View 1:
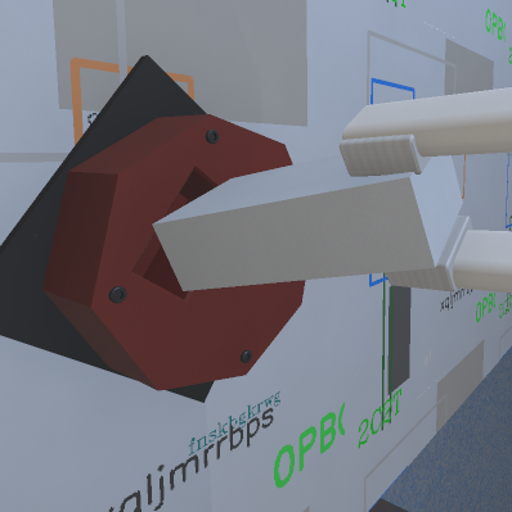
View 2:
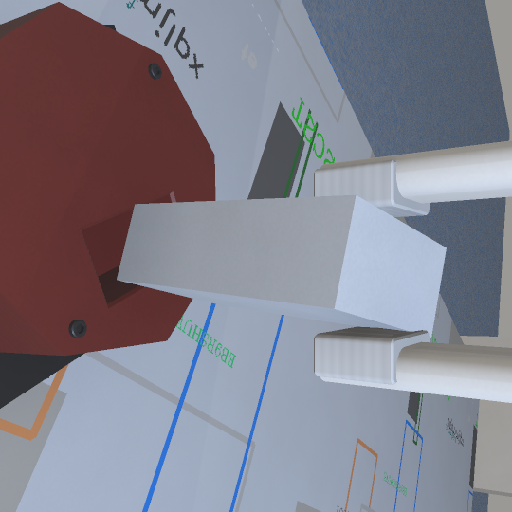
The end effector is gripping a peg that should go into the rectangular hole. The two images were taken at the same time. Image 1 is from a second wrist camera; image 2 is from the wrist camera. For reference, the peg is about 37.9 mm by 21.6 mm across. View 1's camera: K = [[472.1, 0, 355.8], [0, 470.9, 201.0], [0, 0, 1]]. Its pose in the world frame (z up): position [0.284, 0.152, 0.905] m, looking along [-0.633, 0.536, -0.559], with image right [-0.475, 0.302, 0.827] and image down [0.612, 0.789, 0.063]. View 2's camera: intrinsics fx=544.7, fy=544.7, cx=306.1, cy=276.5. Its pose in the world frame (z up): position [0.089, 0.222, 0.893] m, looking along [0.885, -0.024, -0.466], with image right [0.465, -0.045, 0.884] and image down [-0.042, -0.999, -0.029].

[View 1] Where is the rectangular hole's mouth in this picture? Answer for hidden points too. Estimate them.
[190, 234]
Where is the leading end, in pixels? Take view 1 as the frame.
[209, 229]
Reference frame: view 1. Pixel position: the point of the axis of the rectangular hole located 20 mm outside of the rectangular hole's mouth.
[230, 241]
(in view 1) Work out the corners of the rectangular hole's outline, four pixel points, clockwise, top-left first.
[195, 169], [236, 204], [185, 300], [134, 272]
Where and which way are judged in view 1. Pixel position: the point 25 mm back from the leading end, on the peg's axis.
[273, 219]
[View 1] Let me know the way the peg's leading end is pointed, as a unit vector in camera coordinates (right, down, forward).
[-0.89, 0.15, 0.43]
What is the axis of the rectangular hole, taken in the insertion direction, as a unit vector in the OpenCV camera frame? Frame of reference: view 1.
[-0.83, -0.06, 0.56]
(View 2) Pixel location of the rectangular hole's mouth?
[143, 245]
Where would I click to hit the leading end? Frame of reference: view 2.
[181, 258]
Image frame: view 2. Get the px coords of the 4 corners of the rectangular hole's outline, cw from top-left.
[83, 229], [171, 194], [190, 257], [109, 304]
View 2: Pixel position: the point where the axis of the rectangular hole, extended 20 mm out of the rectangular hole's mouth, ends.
[193, 241]
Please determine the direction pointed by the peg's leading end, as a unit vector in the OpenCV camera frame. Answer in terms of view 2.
[-0.75, -0.07, 0.66]
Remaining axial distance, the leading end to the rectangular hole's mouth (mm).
14.1 mm
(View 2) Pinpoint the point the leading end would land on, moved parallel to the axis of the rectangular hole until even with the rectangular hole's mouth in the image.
[146, 260]
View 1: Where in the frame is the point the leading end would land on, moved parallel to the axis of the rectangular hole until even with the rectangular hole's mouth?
[181, 225]
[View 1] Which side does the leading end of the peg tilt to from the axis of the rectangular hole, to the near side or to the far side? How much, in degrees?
near side, 6 deg
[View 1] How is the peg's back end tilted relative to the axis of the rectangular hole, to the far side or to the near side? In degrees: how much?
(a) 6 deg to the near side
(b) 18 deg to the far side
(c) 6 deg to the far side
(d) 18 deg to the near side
c
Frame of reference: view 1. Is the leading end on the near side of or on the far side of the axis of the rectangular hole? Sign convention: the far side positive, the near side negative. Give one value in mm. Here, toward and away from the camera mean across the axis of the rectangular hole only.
-4.2
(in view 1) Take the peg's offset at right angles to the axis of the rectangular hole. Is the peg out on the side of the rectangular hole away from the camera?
No
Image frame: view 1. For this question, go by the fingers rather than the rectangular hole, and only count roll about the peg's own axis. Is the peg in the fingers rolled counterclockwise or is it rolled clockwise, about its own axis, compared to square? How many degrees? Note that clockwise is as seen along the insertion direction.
clockwise, 13 deg
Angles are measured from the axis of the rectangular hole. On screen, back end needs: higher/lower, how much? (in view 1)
Lower, 14°
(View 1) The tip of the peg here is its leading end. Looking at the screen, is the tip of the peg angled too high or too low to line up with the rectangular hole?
Too low
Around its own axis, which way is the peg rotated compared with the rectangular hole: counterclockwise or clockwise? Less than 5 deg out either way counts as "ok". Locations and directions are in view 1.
clockwise
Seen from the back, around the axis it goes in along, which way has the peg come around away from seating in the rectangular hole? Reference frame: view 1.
Clockwise
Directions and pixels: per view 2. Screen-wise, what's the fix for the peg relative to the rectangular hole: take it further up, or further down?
Take it further up on the screen.
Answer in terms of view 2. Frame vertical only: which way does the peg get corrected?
Toward the top
